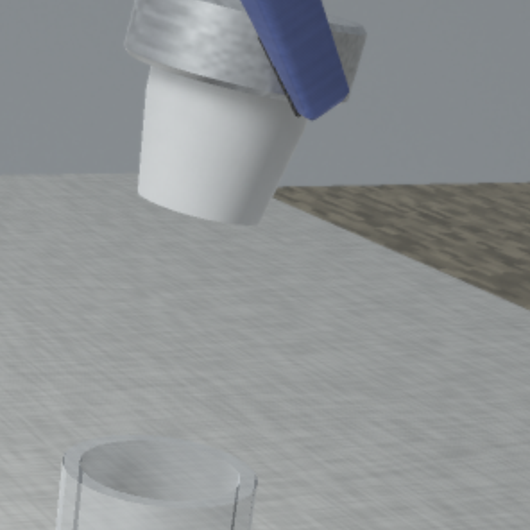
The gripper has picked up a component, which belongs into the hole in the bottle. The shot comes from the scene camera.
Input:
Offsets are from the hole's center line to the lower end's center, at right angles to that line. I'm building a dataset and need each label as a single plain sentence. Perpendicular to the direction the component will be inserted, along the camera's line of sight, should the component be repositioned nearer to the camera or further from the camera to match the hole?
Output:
It should be repositioned nearer to the camera.
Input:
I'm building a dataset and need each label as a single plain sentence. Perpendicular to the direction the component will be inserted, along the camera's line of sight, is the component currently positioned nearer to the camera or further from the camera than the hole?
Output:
It is positioned further from the camera.
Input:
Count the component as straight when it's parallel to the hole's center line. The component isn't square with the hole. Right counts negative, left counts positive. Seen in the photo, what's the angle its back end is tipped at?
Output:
-8°
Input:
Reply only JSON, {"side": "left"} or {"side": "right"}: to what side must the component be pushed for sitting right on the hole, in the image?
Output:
{"side": "left"}
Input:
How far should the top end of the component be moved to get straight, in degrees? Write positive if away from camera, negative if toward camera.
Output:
-2°
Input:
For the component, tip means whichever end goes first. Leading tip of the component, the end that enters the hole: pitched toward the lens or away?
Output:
Toward the lens
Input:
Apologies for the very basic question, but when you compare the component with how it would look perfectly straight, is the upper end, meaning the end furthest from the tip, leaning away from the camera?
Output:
Yes
